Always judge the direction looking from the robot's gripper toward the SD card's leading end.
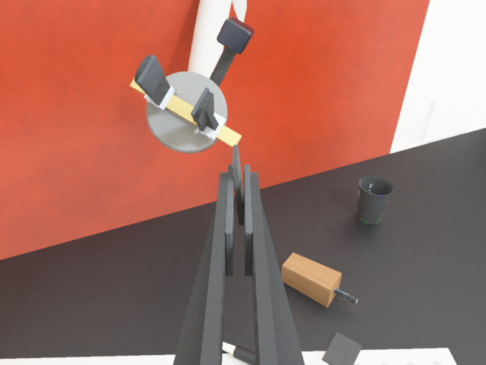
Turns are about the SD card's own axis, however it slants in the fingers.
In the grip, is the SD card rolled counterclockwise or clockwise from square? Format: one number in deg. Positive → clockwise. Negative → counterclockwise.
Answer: -6
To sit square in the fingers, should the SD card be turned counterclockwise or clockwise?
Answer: Clockwise
